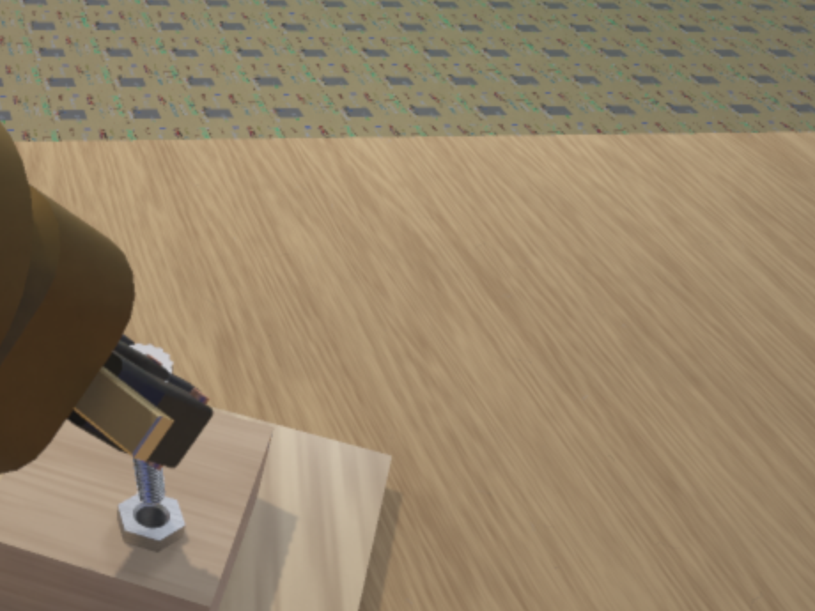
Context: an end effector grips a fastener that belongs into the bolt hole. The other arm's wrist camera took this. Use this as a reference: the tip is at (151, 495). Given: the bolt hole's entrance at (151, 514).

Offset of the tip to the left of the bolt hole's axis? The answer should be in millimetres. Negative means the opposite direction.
1
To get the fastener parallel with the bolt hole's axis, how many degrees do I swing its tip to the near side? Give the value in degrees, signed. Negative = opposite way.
4
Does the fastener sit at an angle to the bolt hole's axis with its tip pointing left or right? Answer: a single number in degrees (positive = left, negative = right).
-11
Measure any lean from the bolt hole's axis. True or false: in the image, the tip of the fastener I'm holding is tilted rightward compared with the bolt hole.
True
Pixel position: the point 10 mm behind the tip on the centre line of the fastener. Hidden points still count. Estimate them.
(148, 471)
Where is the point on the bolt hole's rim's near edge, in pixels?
(149, 525)
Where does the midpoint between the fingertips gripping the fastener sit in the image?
(144, 386)
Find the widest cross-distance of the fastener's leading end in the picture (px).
27
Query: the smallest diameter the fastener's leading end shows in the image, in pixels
20
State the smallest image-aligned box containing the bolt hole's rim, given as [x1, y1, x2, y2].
[135, 503, 166, 526]
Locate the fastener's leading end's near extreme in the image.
(150, 505)
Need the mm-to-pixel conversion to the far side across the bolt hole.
2.4
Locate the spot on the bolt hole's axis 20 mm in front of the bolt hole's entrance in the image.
(158, 464)
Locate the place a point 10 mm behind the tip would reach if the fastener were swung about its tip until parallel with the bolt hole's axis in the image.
(155, 470)
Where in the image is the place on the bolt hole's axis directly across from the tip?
(154, 494)
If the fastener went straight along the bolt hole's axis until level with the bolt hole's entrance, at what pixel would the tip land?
(148, 516)
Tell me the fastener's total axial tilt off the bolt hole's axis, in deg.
12
